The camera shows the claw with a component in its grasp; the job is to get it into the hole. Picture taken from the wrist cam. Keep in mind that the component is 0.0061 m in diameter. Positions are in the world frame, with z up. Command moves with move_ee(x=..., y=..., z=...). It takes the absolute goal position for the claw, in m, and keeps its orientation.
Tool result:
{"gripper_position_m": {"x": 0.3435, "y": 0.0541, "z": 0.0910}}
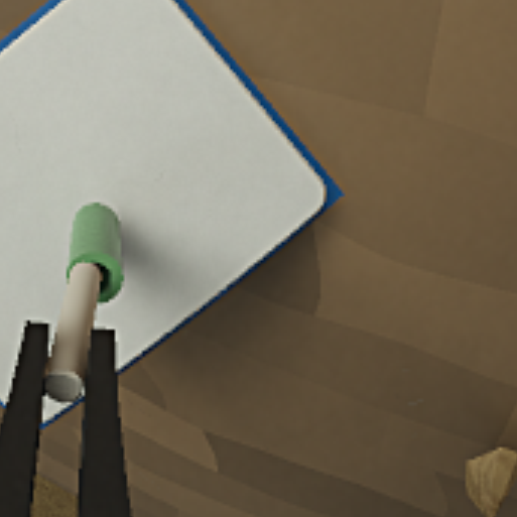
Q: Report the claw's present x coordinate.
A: 0.3435 m
